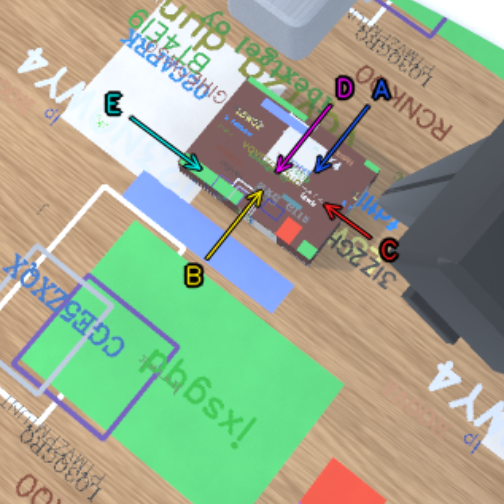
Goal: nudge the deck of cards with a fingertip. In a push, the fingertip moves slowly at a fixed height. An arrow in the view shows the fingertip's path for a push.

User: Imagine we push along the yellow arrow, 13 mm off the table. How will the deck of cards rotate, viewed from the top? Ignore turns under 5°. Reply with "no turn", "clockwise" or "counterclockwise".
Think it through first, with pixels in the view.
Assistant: The push goes from [207, 258] to [260, 191].
In the view, it goes mostly up.
The center of mass is at [278, 170].
The push's line passes through the center of mass.
Pushing up, through the center of mass, slides it with almost no turn.
Answer: no turn
